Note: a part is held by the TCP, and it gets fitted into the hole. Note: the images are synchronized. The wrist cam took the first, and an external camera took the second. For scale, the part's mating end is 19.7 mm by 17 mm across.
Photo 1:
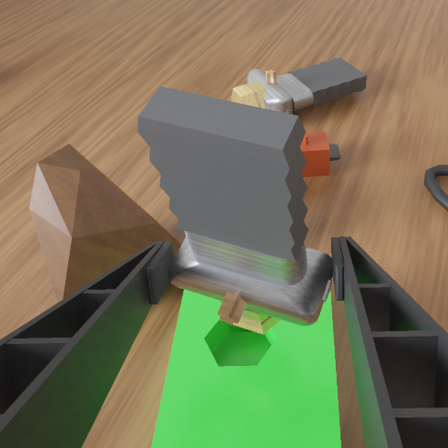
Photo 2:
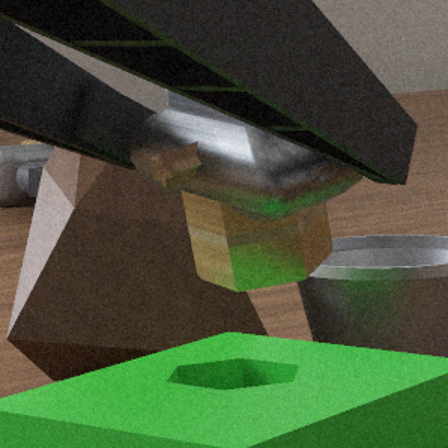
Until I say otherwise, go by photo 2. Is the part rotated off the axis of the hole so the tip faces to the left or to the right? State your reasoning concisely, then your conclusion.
Tip at (266, 266)
10 mm back along its center line: (254, 201)
If it were straight, that would be at (263, 197)
The difference has a component of 9.8 px to the left
At about 7.1 px/mm, that's 9.8 / 7.1 = 1.4 mm
Its back end leans asin(1.4 / 10) = 8° that way, so its tip points to the right
So: Right
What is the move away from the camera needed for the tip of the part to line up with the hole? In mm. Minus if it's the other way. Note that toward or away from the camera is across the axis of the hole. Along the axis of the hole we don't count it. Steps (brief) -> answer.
Photo 2: tip at (266, 266), hole at (233, 373)
Photo 1: tip at (258, 301), hole at (240, 337)
Let g be the gap along the axis, d the offset away from photo 2's camera, and s the offset to the right in photo 2
s ≈ 5.2 mm
In photo 2 it looks 14.9 mm out along the axis: 0.98 g + 0.22 d = 14.9
In photo 1 it looks 8.2 mm out along the axis: 0.57 g + 0.75 d + 0.33 s = 8.2
Solving: g = 16.0 mm, d = -3.5 mm
So: 3.5
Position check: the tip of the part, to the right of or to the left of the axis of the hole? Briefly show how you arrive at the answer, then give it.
Tip at (266, 266), hole at (233, 373)
Gap along the axis ≈ 16.2 mm
Pushed straight in, it lands at (270, 378)
Its miss has a component of 36.1 px to the right
Scale that way ≈ 6.94 px/mm
Offset = 36.1 / 6.94 = 5.2 mm
So: Right
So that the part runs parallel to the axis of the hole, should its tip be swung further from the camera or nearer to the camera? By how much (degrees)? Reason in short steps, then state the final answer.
Tip at (266, 266)
10 mm back along its center line: (254, 201)
If it were straight, that would be at (263, 197)
The difference has a component of 1.6 px nearer to the camera
At about 0.94 px/mm, that's 1.6 / 0.94 = 1.7 mm
Its back end leans asin(1.7 / 10) = 10° that way, so its tip points further from the camera
So: Nearer, 10°
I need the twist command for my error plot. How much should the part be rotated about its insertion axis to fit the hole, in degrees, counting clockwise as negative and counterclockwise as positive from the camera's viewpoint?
19°
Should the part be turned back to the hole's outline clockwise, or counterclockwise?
counterclockwise
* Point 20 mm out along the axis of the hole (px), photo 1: (232, 293)
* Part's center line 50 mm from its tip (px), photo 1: (232, 185)
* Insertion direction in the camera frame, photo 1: [0.04, 0.76, 0.65]
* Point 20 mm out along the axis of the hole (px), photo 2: (228, 237)
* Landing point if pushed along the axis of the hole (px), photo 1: (262, 336)
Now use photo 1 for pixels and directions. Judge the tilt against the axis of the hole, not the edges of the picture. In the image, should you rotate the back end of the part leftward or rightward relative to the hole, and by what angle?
Rightward, 3°
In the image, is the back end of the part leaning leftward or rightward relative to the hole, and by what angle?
Leftward, 3°
